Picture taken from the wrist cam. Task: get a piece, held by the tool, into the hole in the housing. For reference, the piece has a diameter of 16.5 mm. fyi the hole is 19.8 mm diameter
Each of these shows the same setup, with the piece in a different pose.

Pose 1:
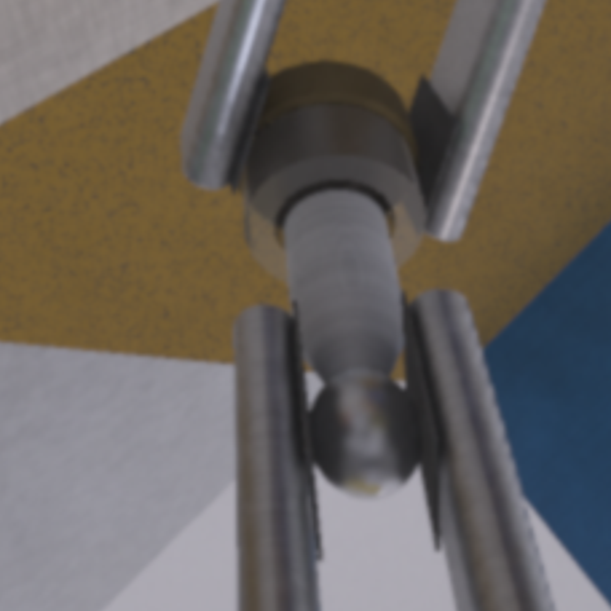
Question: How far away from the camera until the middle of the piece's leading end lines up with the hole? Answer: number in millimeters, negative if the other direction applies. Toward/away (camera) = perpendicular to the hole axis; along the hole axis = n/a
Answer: 0
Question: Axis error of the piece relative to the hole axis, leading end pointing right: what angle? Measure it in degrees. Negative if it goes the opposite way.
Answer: 0

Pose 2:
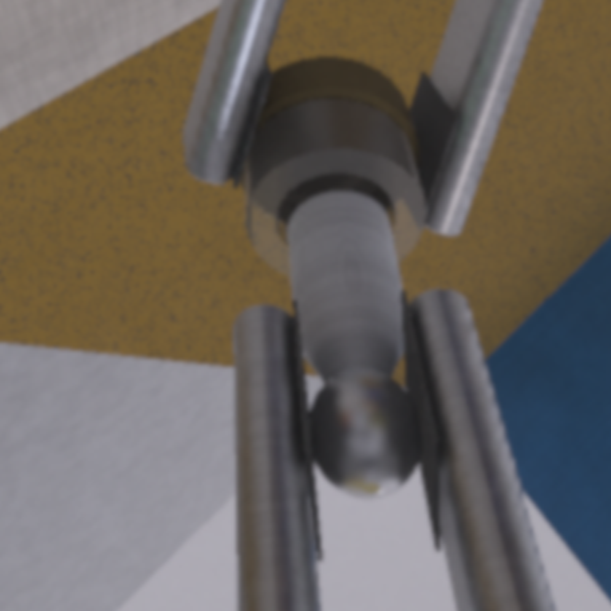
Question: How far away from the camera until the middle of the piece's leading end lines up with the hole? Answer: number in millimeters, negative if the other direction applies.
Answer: 0
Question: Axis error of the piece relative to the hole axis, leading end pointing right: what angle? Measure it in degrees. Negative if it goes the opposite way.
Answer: 1
